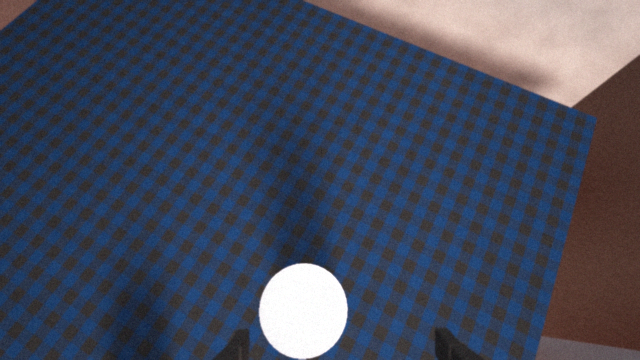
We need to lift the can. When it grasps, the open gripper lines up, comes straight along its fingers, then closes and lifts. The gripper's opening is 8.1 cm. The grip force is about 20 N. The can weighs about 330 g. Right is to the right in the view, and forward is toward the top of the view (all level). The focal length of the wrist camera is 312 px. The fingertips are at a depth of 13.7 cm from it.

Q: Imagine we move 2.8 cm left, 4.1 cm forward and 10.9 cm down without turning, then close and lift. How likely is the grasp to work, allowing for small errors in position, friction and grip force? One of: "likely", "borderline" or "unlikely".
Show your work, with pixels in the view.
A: Open fingertips: (246, 269) and (346, 269)
Their height above the table: 11.5 cm
Way in: clear.
The fingers overlap it by 0.9 cm from their tips.
They meet a corner or a slope.
That's too steep for friction to hold.
Answer: unlikely

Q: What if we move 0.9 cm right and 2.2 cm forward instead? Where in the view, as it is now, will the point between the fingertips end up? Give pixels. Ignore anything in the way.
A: (360, 289)

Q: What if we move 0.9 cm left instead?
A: (321, 342)

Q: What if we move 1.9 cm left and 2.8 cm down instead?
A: (302, 336)
